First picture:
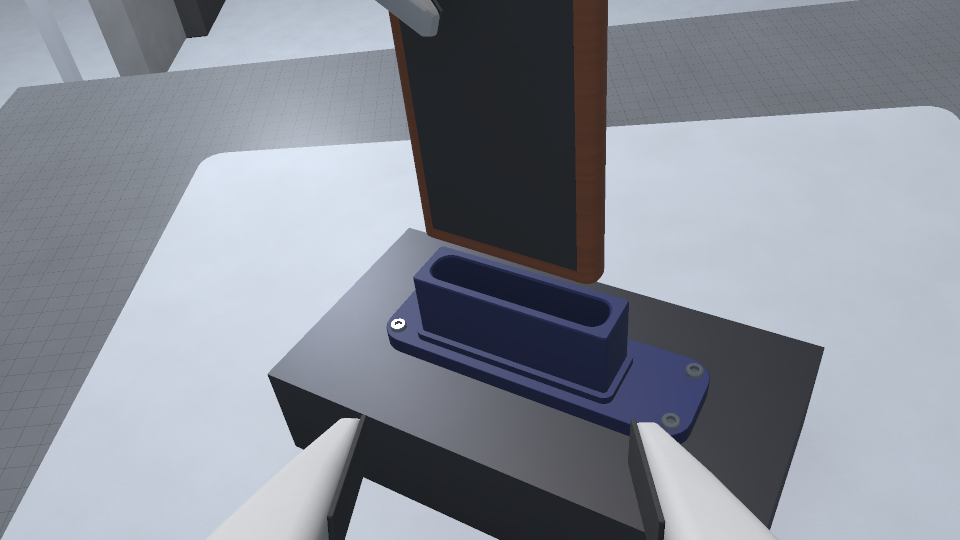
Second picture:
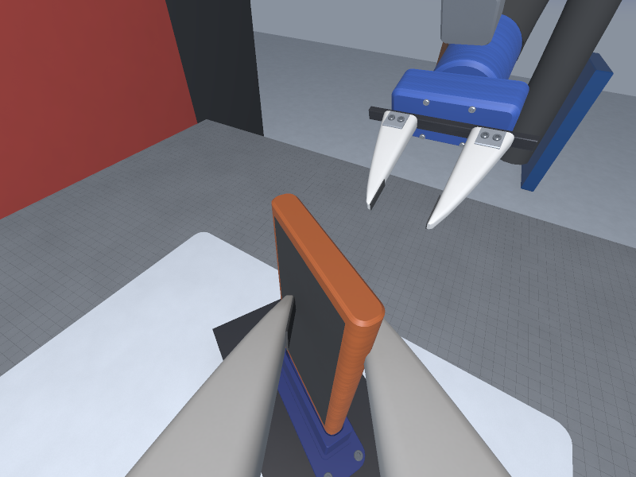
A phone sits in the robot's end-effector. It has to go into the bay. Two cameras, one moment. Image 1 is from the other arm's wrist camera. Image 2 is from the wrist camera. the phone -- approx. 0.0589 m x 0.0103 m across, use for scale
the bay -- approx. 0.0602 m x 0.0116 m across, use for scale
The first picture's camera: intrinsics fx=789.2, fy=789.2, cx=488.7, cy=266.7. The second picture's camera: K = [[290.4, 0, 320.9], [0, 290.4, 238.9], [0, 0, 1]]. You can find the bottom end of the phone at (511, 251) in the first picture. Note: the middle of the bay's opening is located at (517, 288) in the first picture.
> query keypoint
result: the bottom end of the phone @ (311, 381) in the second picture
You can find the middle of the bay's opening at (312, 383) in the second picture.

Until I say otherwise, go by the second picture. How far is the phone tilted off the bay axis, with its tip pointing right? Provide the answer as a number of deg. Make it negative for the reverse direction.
0
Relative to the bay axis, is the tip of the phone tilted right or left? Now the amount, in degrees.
0 degrees
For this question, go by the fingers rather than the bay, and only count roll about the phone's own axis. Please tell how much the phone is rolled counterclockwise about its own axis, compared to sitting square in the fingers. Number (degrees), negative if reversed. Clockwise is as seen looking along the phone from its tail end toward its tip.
+30
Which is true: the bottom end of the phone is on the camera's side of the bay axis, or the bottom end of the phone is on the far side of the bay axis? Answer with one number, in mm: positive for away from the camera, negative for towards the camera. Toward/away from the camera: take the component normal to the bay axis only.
-3.0
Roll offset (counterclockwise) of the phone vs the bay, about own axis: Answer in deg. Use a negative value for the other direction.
-1
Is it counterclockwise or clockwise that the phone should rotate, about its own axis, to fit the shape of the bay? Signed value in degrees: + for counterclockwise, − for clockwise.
+1
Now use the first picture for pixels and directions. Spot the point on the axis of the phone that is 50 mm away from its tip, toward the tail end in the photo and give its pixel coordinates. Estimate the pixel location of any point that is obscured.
(499, 103)
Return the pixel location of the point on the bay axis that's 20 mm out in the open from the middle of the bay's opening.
(513, 238)
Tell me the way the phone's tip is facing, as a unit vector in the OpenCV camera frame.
[0.08, 0.76, 0.65]
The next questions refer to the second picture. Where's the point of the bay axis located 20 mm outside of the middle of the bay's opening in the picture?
(313, 371)
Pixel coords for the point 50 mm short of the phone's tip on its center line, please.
(313, 343)
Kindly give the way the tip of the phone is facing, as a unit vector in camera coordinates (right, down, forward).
[-0.04, 0.71, 0.71]
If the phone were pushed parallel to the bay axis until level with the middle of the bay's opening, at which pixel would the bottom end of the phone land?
(311, 388)
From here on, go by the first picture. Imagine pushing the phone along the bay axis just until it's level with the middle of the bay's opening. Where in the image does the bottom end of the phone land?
(514, 282)
